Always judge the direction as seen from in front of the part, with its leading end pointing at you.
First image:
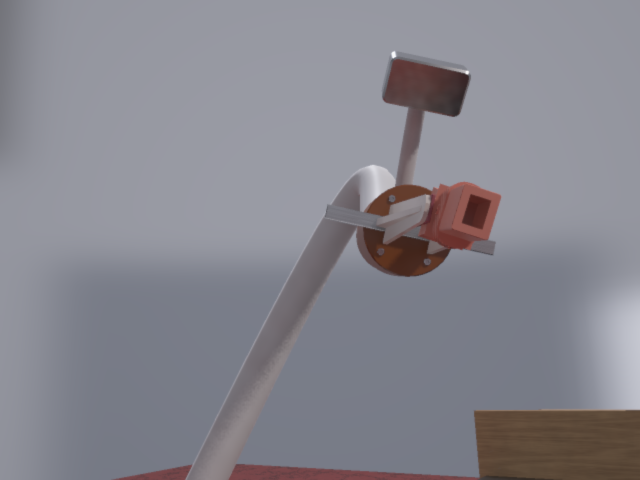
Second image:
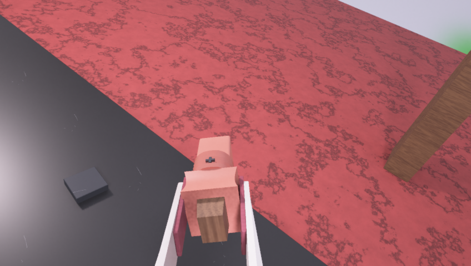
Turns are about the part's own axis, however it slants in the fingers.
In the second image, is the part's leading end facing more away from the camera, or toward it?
Away

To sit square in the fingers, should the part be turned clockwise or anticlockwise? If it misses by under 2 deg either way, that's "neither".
Anticlockwise
